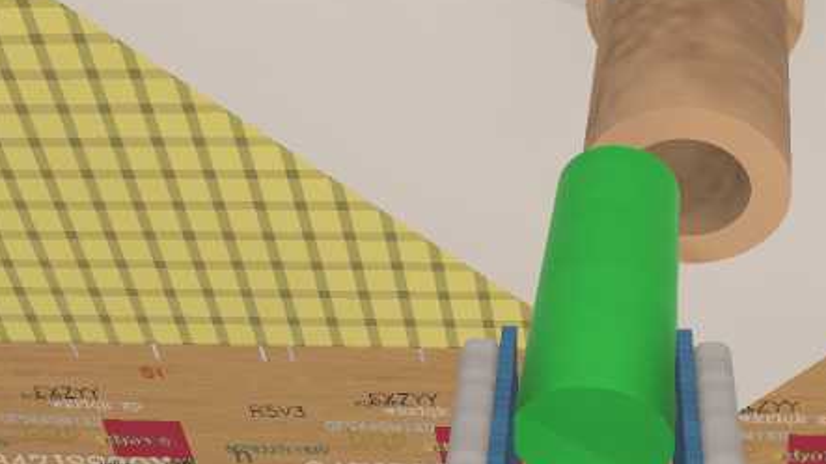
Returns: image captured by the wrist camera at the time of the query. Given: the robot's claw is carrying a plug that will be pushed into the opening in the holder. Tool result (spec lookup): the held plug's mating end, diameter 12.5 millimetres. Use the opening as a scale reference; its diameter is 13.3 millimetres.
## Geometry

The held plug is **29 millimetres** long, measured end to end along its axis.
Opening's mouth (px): [684, 188]
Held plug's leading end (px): [618, 191]
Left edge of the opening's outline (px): [619, 183]
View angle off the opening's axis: 43°
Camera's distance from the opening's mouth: 15.6 cm
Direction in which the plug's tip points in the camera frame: [0.10, -0.62, 0.78]
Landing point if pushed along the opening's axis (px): [623, 140]
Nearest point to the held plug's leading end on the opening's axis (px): [682, 240]
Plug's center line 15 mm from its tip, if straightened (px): [606, 307]
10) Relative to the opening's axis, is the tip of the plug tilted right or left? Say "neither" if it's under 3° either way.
neither
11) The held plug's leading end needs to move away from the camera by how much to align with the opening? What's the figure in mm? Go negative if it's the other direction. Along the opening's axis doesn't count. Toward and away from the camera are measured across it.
5.8
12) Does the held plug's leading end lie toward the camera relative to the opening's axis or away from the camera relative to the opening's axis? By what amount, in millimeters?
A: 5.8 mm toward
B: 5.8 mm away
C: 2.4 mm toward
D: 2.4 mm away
A
